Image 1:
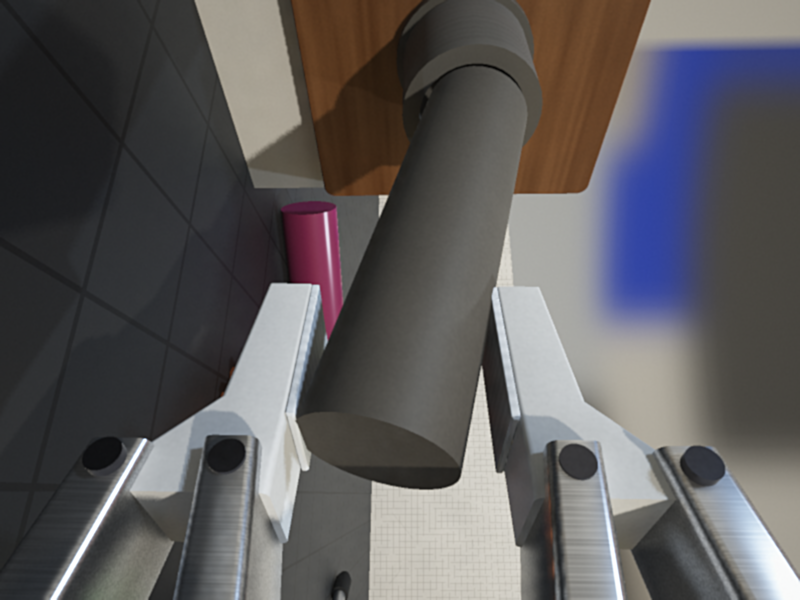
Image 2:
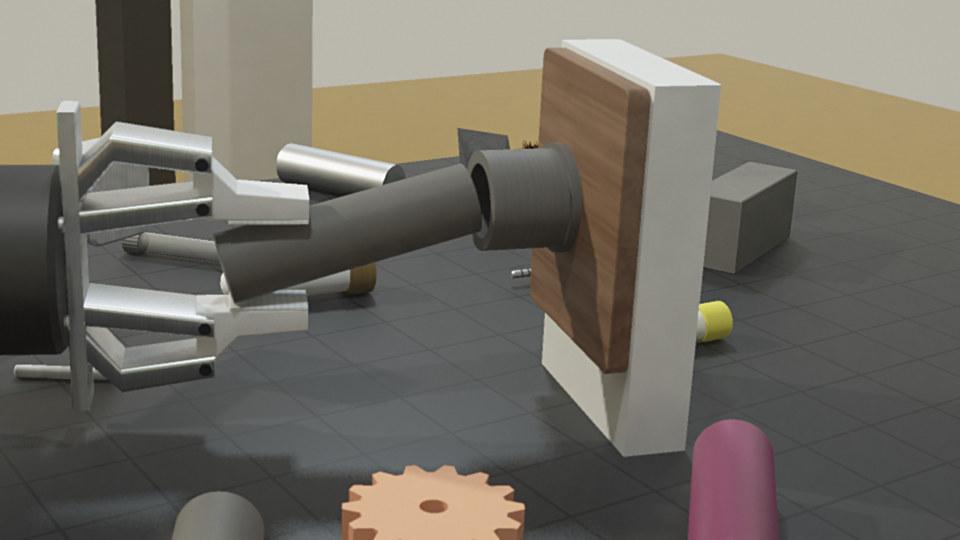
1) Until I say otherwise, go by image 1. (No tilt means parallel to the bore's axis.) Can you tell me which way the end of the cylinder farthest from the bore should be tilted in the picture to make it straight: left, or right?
Right
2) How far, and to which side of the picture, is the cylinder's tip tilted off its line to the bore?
13.5° to the right
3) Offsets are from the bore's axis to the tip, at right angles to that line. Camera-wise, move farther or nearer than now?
Farther
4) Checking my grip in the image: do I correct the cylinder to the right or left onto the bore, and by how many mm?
Left, 1 mm
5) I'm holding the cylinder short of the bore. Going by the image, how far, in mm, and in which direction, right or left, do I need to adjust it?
1 mm, left
